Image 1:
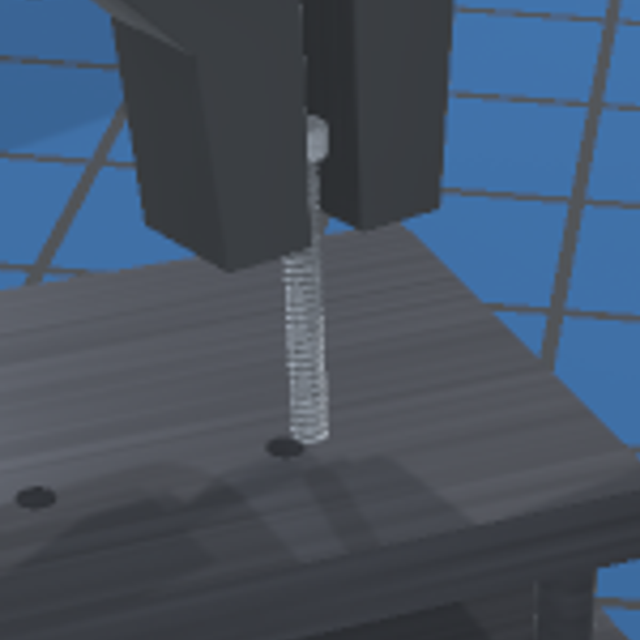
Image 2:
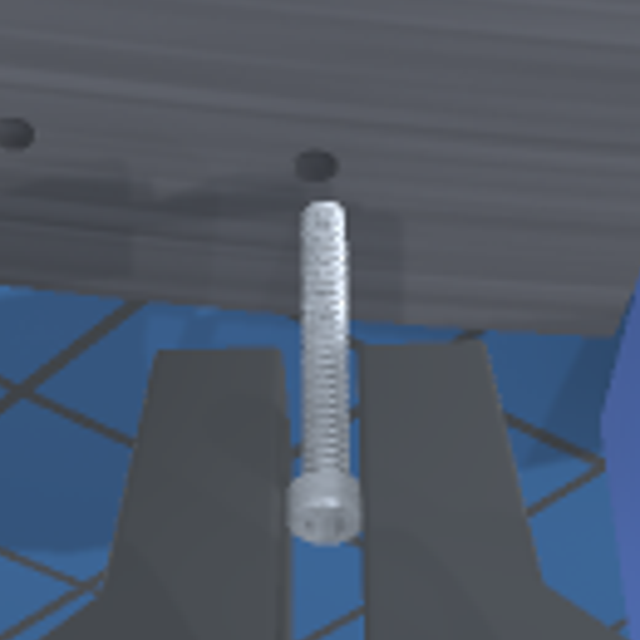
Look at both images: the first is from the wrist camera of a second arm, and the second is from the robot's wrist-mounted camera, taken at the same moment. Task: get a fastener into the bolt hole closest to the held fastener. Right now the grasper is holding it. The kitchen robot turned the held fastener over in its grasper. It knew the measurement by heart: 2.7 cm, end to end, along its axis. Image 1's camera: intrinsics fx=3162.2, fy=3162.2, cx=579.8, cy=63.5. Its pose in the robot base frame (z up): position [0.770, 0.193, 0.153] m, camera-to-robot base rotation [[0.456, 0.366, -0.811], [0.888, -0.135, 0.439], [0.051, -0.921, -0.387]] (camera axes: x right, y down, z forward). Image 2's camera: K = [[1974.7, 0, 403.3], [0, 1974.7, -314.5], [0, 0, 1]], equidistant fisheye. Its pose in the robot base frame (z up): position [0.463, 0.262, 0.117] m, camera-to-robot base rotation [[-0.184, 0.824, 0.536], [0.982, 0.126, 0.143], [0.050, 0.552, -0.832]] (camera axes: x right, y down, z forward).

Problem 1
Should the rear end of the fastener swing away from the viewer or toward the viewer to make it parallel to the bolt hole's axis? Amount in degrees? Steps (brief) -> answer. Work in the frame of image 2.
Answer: Tip at (324, 214)
20 mm back along its center line: (325, 437)
If it were straight, that would be at (331, 450)
The difference has a component of 12.9 px toward the viewer
At about 8.91 px/mm, that's 12.9 / 8.91 = 1.4 mm
Its rear end leans asin(1.4 / 20) = 4° that way, so its tip points away from the viewer
Answer: Away, 4°
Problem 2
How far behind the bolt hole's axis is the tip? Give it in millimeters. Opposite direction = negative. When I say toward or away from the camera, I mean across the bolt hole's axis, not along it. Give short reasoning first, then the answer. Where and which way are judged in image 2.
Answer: Image 2: tip at (324, 214), bolt hole at (314, 166)
Image 1: tip at (309, 436), bolt hole at (285, 447)
Let g be the gap along the axis, d the offset away from image 2's camera, and s the offset to the right in image 2
s ≈ 0.6 mm
In image 2 it looks 3.4 mm out along the axis: 0.74 g + 0.68 d = 3.4
In image 1 it looks 0.9 mm out along the axis: 0.87 g - 0.42 d + 0.27 s = 0.9
Solving: g = 2.1 mm, d = 2.7 mm
Answer: +2.7
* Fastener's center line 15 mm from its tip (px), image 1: (302, 264)
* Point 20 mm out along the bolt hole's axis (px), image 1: (289, 225)
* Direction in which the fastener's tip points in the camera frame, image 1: [0.01, 0.94, 0.34]
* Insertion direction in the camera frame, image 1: [-0.05, 0.92, 0.39]
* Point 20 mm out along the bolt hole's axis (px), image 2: (320, 399)
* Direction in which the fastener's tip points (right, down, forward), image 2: [-0.03, -0.49, 0.87]
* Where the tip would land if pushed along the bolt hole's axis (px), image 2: (323, 191)
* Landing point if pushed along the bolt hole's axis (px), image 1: (309, 459)
